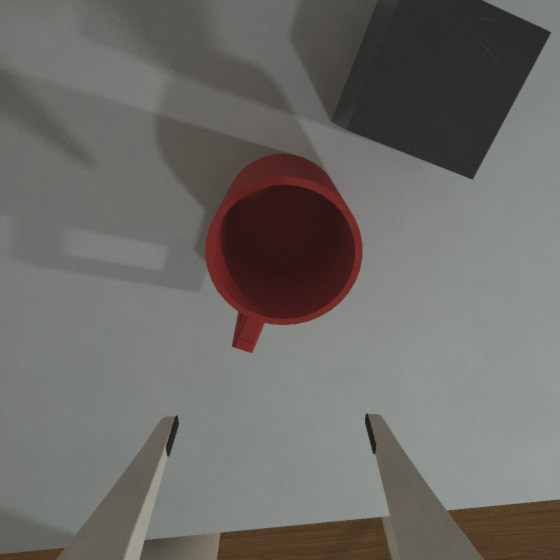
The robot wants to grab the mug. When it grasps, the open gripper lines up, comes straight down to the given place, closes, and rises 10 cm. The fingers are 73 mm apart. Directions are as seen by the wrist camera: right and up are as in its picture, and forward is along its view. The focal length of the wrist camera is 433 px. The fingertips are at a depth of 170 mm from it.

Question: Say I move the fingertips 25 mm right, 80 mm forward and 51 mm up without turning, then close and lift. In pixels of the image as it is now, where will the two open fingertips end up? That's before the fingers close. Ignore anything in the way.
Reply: (253, 286) and (380, 284)

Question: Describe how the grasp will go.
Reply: A finger hits the mug on the way in.
